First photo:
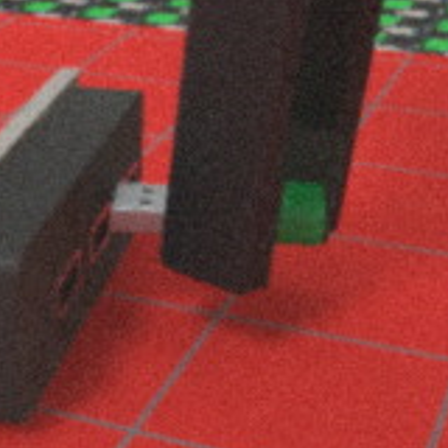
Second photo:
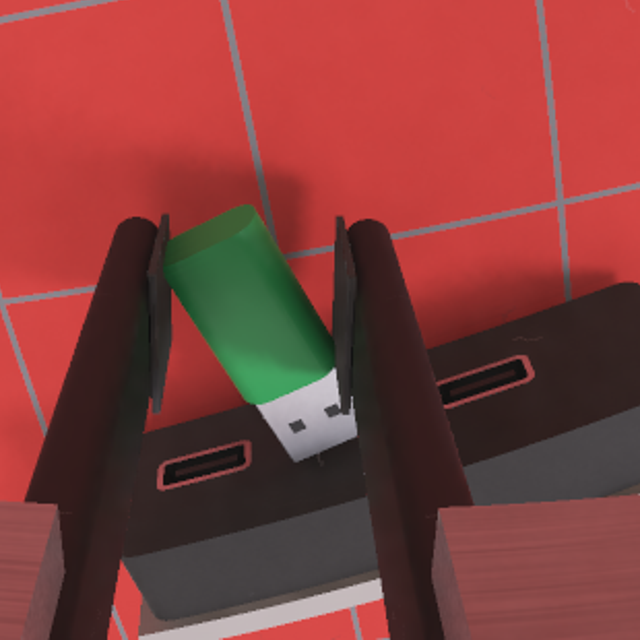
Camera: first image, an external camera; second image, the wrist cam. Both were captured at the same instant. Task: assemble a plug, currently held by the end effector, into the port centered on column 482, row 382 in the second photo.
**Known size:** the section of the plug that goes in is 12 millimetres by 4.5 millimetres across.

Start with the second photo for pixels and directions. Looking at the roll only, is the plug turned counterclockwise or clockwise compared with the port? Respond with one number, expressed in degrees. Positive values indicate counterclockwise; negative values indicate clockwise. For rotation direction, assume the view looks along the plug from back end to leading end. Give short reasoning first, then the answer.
Across its leading end, its midline runs from (293, 454) to (372, 420)
Matched to the port, that would run from (293, 454) to (372, 420)
So it's rolled about 0°
Answer: 0

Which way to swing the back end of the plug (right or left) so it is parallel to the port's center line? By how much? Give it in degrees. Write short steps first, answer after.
Leading end at (332, 437)
30 mm back along its center line: (227, 271)
If it were straight, that would be at (260, 258)
The difference has a component of 36.1 px left
At about 7.93 px/mm, that's 36.1 / 7.93 = 4.6 mm
Its back end leans asin(4.6 / 30) = 9° that way, so its leading end points right
Answer: Right, 9°

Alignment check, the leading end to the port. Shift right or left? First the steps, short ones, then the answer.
Leading end at (332, 437), port at (482, 382)
Gap along the axis ≈ 2.1 mm
Pushed straight in, it lands at (337, 448)
Its miss has a component of 159.6 px left
Scale that way ≈ 7.18 px/mm
Offset = 159.6 / 7.18 = 22.2 mm
Answer: Right

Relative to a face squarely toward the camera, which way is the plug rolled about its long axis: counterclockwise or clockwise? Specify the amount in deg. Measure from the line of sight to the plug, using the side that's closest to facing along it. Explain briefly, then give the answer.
Across its leading end, its midline runs from (293, 454) to (372, 420)
Square to the camera, that would run from (295, 460) to (369, 414)
So it's rolled about 15° clockwise
Answer: Clockwise, 15°

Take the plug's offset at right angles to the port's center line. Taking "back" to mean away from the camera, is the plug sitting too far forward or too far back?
too far forward
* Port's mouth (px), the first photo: (69, 282)
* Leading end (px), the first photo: (114, 206)
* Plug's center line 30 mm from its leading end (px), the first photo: (286, 213)
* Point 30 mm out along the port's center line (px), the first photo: (251, 304)
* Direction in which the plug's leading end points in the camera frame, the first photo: [-0.99, -0.06, 0.16]
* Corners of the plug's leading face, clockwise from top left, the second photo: (293, 444), (370, 411), (373, 430), (294, 464)
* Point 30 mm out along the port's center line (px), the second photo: (426, 202)
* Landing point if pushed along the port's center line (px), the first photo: (102, 205)

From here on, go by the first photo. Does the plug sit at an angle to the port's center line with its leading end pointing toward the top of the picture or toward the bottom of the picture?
Down

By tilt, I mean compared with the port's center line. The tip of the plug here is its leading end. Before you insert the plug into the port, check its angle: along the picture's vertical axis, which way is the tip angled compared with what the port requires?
Down
